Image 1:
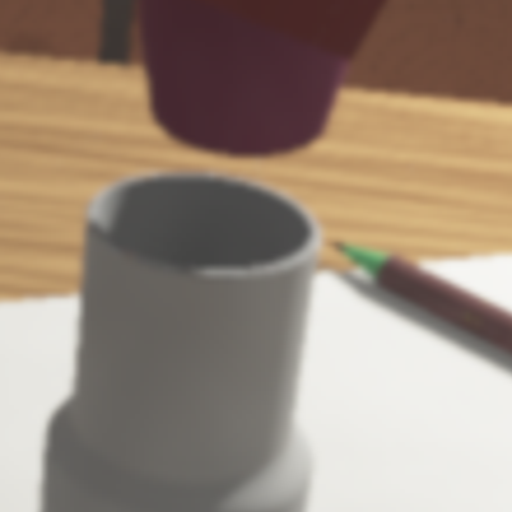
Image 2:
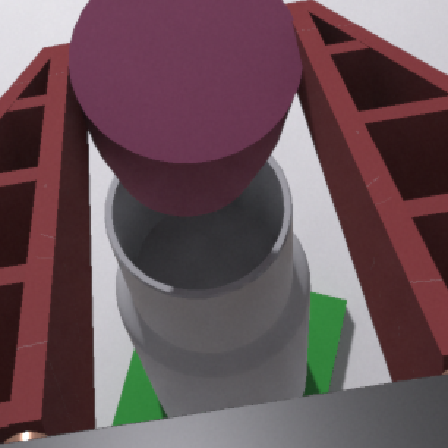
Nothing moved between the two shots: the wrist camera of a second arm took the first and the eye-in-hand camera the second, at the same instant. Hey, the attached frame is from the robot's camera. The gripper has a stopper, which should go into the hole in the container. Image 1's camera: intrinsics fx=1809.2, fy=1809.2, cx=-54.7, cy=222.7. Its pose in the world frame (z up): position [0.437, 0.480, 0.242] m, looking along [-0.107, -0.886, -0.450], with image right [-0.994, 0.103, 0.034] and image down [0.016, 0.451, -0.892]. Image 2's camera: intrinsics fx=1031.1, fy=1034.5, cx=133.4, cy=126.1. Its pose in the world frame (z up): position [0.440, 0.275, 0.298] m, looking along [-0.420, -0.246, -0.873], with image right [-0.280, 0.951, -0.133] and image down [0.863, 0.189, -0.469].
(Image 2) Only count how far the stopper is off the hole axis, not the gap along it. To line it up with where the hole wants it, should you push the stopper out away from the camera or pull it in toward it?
Pull in
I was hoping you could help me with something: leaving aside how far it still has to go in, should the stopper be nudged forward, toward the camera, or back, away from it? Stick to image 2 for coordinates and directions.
forward
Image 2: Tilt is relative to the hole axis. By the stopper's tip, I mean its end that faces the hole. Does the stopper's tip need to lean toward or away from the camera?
It needs to lean toward the camera.
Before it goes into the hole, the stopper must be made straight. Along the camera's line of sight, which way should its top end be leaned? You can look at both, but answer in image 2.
Away from the camera
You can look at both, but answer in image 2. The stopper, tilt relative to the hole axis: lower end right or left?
left
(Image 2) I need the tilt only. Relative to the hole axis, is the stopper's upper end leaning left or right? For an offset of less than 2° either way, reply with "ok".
right
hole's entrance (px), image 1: [203, 219]
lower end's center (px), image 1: [238, 113]
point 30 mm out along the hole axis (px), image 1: [223, 33]
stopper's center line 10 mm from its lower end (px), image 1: [244, 52]
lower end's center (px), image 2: [185, 145]
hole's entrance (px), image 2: [197, 207]
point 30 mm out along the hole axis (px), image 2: [182, 132]
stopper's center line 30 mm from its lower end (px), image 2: [185, 66]
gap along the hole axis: 16.7 mm
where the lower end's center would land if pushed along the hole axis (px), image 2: [193, 185]
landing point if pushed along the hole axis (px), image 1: [227, 213]
